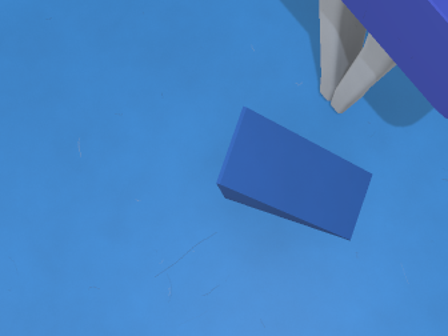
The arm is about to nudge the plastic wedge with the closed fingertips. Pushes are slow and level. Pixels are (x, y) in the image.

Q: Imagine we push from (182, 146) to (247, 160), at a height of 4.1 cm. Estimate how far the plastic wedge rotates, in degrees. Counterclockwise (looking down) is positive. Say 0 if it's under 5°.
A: 0
